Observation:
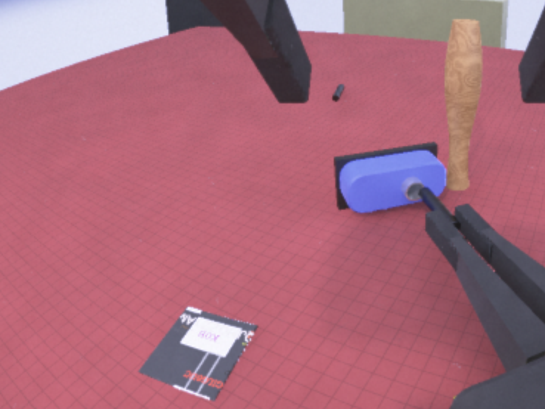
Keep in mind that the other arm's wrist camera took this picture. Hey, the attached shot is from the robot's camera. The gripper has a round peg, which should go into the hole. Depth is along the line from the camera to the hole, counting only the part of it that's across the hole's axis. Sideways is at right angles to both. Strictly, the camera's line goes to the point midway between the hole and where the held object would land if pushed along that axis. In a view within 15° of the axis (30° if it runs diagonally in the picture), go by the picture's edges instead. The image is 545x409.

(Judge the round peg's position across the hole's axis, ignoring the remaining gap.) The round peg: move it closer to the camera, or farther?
Closer

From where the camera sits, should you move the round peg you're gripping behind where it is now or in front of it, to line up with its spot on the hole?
In front
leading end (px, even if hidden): (424, 192)
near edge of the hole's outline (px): (410, 186)
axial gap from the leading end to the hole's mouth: 3 mm
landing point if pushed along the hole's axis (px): (422, 190)
